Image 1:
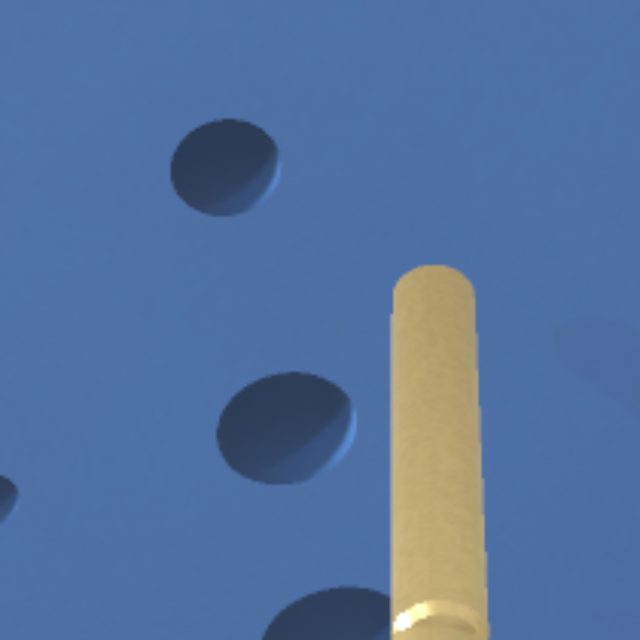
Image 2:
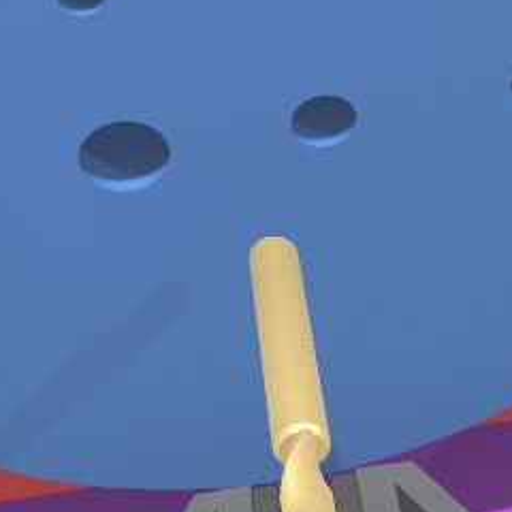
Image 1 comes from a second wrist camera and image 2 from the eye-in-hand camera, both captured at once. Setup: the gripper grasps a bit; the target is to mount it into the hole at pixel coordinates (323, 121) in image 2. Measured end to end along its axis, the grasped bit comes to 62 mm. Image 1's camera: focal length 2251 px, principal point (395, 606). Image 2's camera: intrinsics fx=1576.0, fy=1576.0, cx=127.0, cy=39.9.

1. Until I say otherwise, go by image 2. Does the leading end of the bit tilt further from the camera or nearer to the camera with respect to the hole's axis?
Further

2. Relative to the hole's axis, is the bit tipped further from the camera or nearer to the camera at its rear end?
Nearer

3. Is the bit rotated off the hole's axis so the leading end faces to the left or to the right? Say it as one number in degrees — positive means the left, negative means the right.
0

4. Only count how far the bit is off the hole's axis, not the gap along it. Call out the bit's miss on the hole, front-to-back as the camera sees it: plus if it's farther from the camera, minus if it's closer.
+10 mm

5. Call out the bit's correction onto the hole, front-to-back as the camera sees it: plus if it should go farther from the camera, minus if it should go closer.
-10 mm

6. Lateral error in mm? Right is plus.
-7 mm

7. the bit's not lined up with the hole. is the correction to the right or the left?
to the right
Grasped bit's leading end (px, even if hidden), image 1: (433, 293)
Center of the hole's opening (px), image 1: (225, 168)
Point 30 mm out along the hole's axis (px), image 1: (305, 503)
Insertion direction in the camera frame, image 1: [-0.18, -0.67, 0.72]
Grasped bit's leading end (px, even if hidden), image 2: (273, 254)
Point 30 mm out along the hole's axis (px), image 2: (375, 358)
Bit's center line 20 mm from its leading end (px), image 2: (292, 386)
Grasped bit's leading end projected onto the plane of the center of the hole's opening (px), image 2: (266, 208)
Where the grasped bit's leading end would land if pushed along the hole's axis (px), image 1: (412, 231)

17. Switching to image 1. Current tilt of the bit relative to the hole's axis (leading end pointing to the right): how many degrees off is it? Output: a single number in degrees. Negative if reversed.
10
